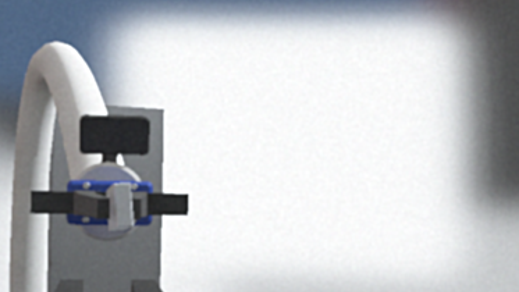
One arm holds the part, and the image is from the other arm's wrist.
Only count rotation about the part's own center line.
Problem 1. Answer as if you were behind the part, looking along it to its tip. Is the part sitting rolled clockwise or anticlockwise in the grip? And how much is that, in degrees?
Clockwise, 5°

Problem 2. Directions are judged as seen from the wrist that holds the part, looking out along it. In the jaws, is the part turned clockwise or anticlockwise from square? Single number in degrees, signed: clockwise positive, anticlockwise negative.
5

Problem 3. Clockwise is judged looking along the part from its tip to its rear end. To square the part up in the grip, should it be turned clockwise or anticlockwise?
Clockwise

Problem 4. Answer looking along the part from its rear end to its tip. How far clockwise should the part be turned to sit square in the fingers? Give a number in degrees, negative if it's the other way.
-5
